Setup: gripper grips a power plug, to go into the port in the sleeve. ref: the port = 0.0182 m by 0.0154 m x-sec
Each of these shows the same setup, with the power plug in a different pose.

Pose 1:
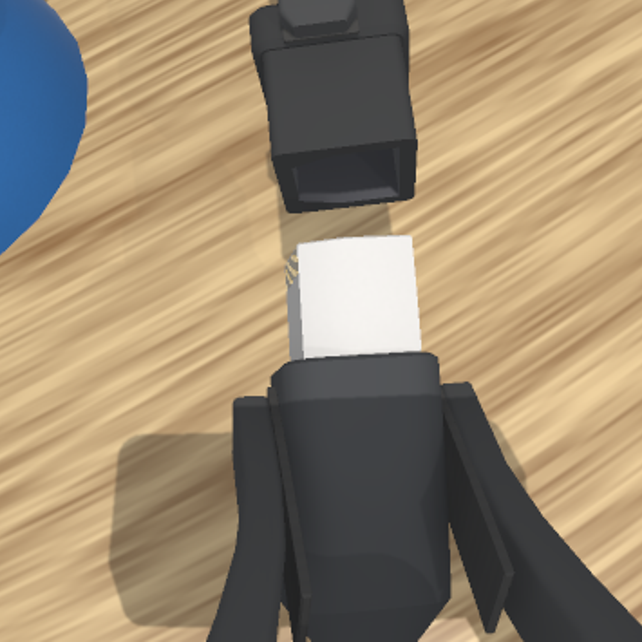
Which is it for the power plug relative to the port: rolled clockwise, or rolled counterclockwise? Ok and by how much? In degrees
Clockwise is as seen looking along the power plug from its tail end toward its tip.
13 deg clockwise
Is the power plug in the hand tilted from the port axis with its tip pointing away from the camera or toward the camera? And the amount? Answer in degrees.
5 deg toward
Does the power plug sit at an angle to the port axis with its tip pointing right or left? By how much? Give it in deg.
1 deg right
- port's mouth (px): [347, 179]
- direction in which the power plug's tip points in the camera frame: [-0.02, -0.94, 0.33]
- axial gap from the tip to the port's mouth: 0.0125 m

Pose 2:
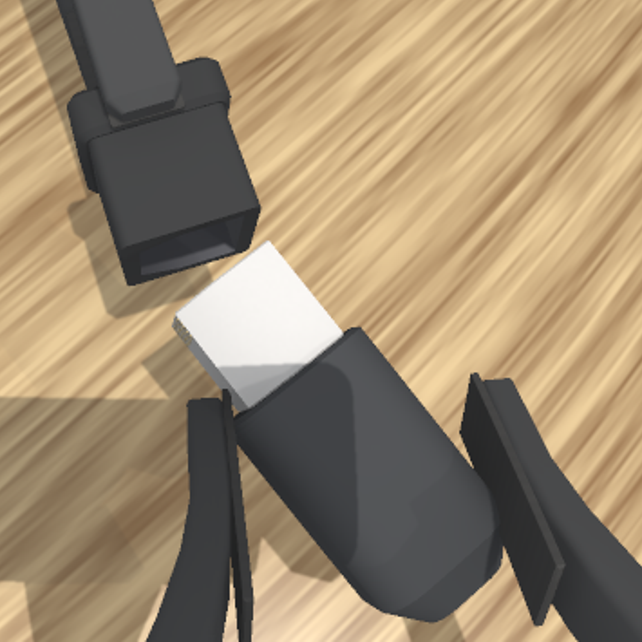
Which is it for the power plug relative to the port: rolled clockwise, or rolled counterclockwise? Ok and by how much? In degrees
0 deg
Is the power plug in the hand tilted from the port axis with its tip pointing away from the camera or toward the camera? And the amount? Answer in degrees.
7 deg toward
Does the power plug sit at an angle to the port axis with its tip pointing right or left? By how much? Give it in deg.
20 deg left
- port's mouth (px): [190, 249]
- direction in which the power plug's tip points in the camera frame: [-0.61, -0.76, 0.23]
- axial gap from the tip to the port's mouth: 0.0089 m

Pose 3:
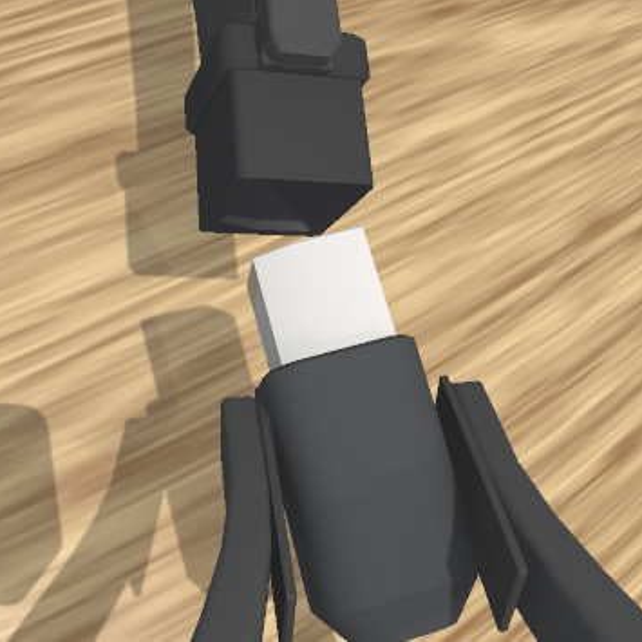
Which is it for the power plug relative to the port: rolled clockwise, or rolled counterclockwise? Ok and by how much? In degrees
13 deg counterclockwise
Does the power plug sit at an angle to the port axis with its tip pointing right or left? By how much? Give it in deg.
12 deg left
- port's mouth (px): [282, 209]
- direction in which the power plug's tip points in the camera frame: [-0.22, -0.88, 0.41]
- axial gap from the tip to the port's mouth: 0.0093 m

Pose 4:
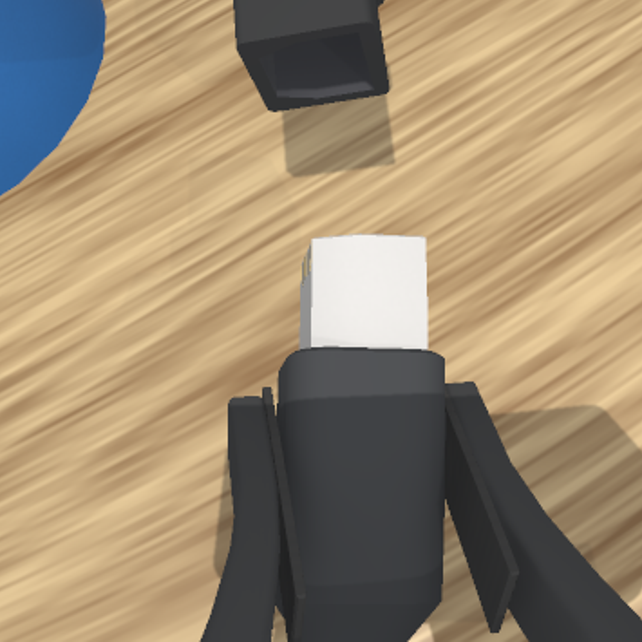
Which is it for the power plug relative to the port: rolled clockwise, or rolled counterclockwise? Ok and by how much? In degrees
18 deg clockwise
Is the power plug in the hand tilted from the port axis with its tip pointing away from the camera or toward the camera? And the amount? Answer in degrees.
0 deg
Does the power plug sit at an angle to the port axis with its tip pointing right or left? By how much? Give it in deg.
5 deg right
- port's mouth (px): [317, 70]
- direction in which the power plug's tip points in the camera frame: [0.07, -0.92, 0.39]
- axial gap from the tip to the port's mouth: 0.0298 m

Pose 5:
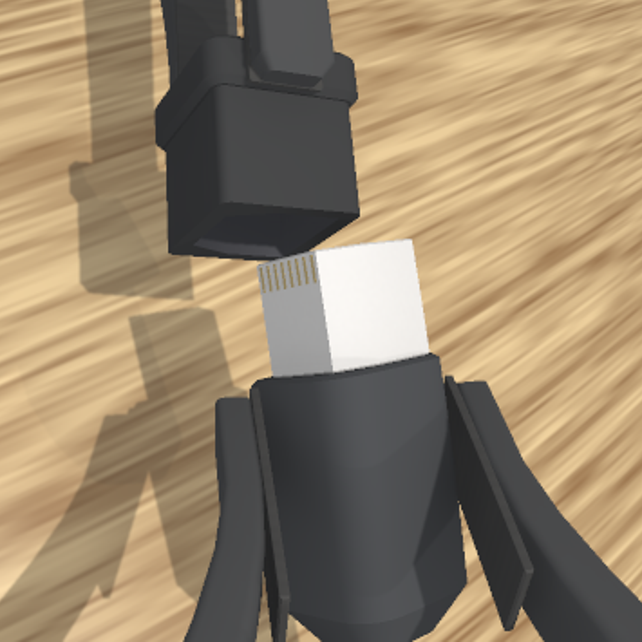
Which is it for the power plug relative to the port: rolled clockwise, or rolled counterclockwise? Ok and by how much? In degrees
12 deg clockwise
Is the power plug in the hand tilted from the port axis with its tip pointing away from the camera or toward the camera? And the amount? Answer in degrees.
13 deg toward
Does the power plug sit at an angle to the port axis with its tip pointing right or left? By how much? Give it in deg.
5 deg left
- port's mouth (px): [260, 235]
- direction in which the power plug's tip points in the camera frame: [-0.13, -0.97, 0.20]
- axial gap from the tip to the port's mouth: 0.0044 m

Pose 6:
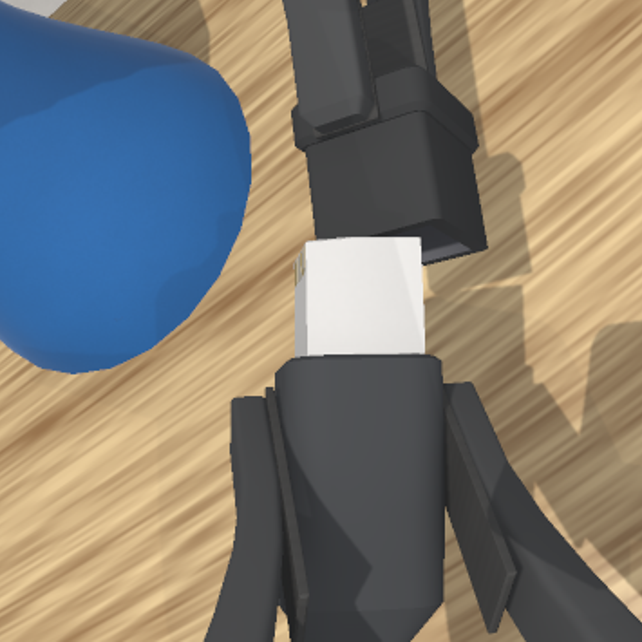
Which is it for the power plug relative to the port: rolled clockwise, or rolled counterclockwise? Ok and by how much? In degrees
36 deg clockwise
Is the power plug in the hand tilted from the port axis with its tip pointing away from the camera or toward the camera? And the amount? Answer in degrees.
2 deg toward
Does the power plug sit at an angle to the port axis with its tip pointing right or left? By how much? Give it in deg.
5 deg right
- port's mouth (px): [406, 250]
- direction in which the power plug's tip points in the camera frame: [0.02, -0.94, 0.33]
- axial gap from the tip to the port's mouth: 0.0034 m

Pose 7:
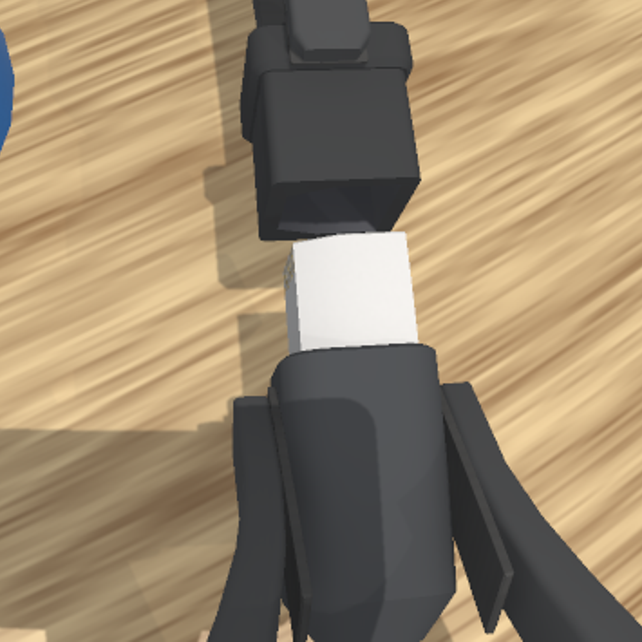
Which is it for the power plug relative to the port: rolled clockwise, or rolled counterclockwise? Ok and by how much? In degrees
0 deg
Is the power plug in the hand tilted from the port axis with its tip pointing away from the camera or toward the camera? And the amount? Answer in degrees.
0 deg
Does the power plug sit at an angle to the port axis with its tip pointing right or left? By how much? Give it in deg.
0 deg
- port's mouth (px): [335, 211]
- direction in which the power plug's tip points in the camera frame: [-0.03, -0.91, 0.42]
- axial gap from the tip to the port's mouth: 0.0064 m

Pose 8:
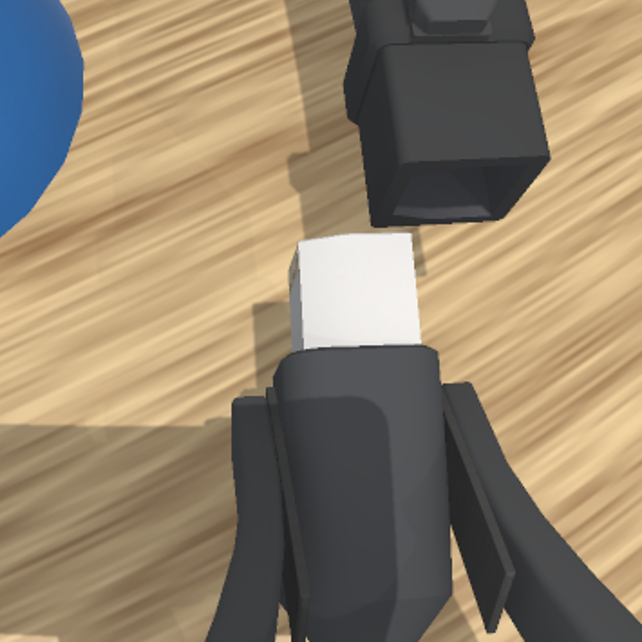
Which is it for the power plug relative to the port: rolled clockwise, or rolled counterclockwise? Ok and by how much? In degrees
1 deg clockwise
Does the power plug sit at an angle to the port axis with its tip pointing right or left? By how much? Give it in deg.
1 deg right
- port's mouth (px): [456, 194]
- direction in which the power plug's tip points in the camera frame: [0.00, -0.91, 0.42]
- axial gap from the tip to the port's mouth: 0.0043 m
